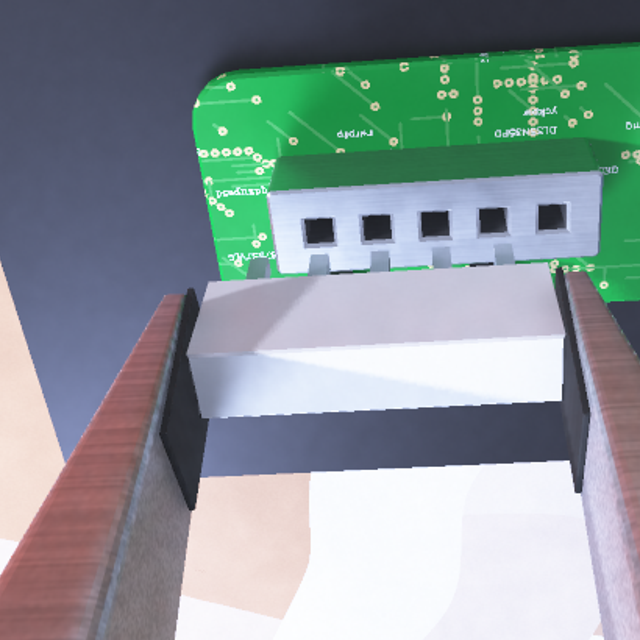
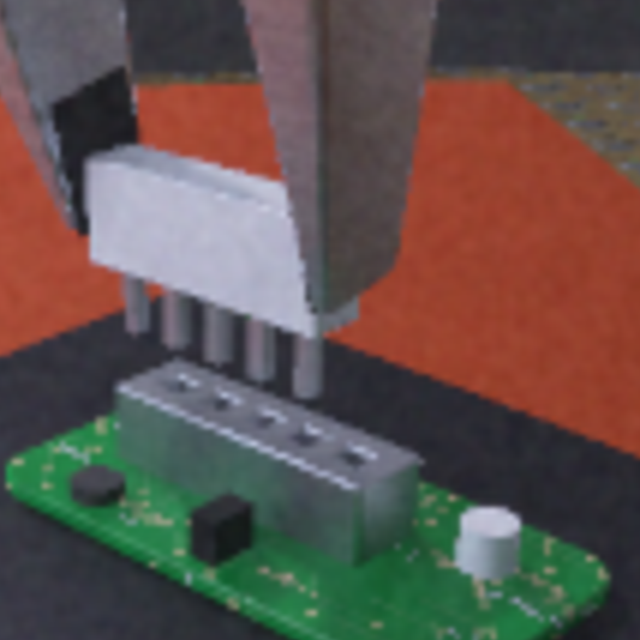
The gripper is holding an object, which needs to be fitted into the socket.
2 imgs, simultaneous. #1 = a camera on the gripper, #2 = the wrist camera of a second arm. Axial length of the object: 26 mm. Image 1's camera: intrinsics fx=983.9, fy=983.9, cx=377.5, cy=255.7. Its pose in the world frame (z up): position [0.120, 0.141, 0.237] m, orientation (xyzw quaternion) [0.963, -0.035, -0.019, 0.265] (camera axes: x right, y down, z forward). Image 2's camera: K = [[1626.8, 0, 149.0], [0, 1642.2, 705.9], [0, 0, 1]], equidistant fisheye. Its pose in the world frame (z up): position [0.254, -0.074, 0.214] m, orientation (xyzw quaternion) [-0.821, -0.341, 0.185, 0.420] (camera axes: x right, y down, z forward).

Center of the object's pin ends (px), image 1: (380, 258)
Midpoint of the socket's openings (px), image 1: (435, 225)
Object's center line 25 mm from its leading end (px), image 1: (377, 375)
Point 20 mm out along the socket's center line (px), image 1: (440, 307)
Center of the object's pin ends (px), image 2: (218, 360)
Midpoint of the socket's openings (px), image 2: (261, 417)
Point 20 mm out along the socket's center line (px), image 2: (264, 279)
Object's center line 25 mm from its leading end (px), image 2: (218, 184)
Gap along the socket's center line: 6.5 mm
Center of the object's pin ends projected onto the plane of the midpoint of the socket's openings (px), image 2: (217, 403)
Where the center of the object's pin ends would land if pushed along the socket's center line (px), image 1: (381, 234)
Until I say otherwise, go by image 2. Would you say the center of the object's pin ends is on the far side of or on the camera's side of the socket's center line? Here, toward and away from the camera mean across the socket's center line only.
Far side
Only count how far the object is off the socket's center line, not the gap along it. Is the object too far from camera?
Yes
